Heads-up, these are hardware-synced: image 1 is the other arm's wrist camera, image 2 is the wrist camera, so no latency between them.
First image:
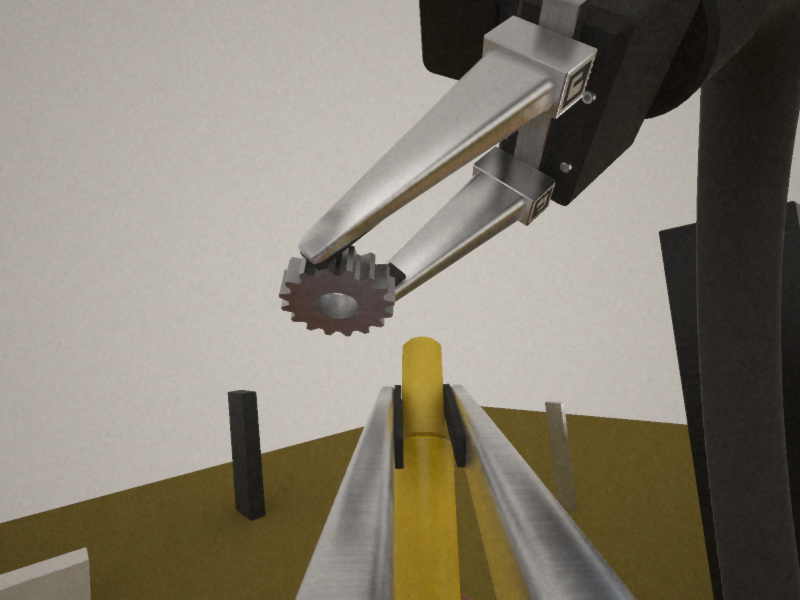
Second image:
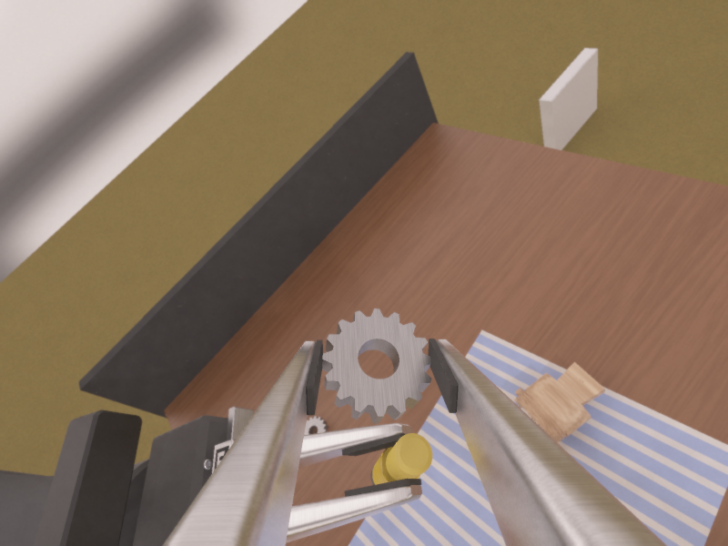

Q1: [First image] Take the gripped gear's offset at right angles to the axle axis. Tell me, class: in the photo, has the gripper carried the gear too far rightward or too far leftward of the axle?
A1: It has carried it too far leftward.

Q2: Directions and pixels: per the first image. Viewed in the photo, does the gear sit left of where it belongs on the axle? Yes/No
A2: Yes

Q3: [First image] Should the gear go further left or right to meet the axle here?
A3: right

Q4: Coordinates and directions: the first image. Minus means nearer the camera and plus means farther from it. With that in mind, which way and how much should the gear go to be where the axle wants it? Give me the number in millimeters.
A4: +9.5 mm

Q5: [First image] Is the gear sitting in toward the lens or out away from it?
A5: in

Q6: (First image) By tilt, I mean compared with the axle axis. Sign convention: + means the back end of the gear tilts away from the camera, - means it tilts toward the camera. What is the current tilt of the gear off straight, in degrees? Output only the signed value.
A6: +5
